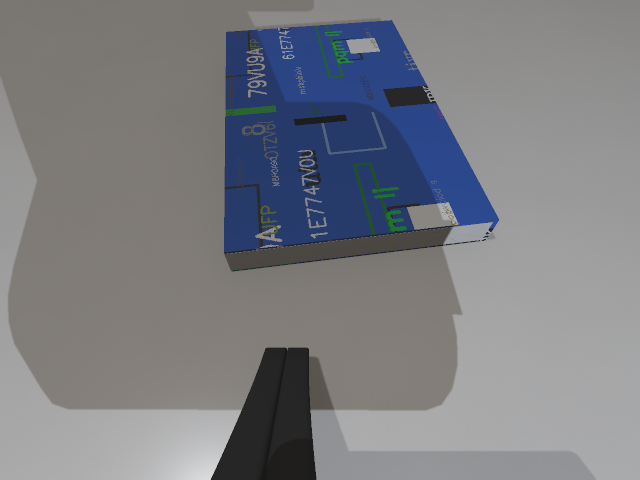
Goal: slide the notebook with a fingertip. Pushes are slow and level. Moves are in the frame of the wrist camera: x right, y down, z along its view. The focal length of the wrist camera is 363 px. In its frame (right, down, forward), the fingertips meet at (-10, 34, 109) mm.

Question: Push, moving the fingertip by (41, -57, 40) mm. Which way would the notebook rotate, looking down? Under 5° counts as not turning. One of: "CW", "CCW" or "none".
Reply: CCW

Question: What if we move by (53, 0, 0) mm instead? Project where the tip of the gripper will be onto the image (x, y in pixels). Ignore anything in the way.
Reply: (463, 352)
